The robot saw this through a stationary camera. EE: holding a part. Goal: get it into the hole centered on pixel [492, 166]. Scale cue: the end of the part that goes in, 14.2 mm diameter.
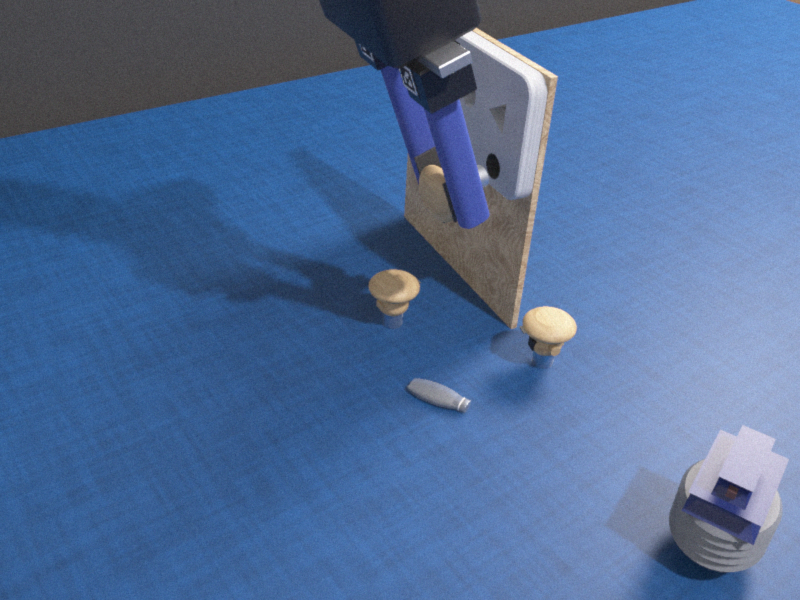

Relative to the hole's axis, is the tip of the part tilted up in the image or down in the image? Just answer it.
up
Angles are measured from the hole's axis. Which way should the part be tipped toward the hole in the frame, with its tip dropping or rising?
dropping
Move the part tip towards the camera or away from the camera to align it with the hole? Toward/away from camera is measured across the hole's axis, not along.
away
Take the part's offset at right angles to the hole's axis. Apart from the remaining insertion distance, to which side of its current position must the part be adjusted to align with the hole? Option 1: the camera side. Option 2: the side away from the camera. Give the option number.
2
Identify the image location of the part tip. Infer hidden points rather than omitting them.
[482, 175]
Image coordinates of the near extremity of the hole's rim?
[499, 165]
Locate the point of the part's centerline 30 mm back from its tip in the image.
[440, 192]
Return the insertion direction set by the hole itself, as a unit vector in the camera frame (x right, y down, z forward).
[0.90, -0.22, 0.38]
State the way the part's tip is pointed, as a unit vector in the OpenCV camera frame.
[0.84, -0.39, 0.37]
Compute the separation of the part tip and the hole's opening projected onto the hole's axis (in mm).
26.2 mm
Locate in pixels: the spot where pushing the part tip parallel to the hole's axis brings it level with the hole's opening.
[518, 168]
